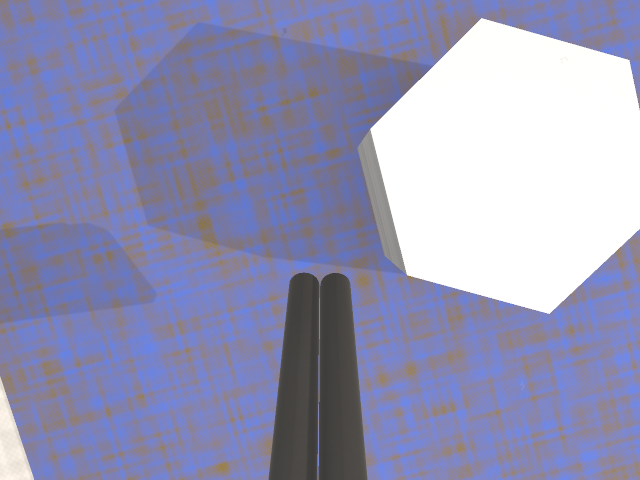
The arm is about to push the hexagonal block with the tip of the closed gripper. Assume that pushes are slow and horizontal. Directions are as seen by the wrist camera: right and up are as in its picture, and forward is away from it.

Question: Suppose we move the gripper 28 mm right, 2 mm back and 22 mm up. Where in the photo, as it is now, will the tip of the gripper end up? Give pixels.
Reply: (442, 218)

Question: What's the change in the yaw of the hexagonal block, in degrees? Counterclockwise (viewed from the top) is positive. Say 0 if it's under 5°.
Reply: 0

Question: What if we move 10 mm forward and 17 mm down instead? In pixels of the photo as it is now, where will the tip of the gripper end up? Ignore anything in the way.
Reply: (319, 371)
